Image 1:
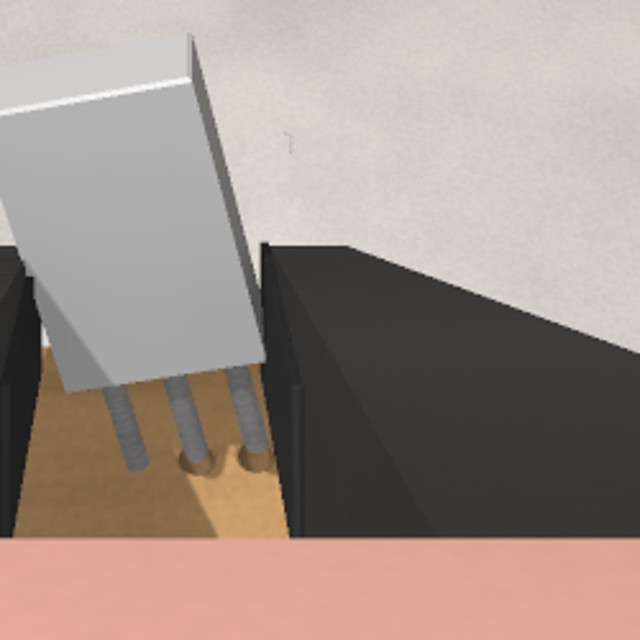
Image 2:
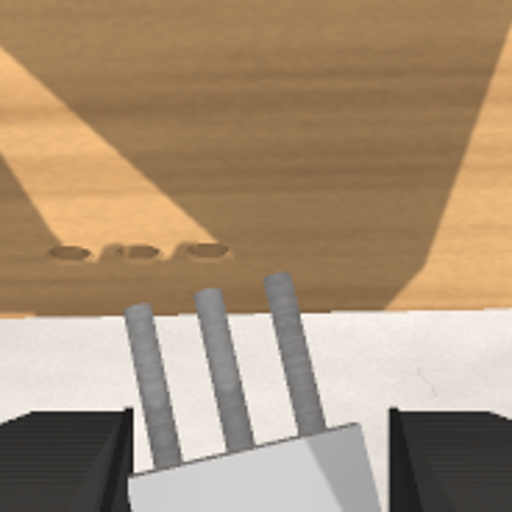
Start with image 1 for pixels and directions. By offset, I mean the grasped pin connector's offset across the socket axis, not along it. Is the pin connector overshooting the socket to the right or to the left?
left

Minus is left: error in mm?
-4.9 mm

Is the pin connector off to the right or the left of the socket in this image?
The left

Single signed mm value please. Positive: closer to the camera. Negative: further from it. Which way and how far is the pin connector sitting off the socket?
2.9

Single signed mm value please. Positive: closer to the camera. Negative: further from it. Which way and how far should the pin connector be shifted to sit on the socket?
-2.9

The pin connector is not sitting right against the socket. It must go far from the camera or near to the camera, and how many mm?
Far from the camera, by 2.9 mm.

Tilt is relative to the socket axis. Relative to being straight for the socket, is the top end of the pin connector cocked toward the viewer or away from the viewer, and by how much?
Away from the viewer, 8°

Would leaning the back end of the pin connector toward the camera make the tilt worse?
No

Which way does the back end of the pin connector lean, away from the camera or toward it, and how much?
Away from the camera, 8 degrees.

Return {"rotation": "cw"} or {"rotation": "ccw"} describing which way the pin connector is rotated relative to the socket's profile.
{"rotation": "cw"}

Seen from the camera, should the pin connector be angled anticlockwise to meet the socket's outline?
Yes

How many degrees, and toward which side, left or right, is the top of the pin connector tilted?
14 degrees, left

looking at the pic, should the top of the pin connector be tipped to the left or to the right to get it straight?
right
